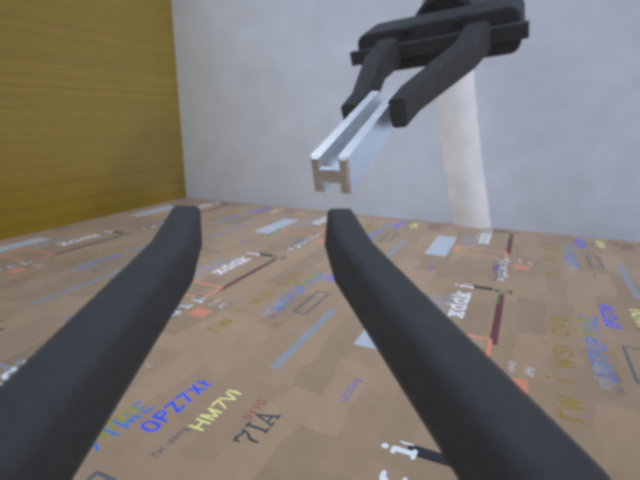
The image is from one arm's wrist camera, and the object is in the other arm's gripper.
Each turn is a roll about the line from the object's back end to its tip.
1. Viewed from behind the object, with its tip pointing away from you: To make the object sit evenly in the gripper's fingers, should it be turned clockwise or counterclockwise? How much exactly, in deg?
Clockwise, 7°
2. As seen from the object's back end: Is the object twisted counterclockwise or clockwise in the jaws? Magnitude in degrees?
Counterclockwise, 7°
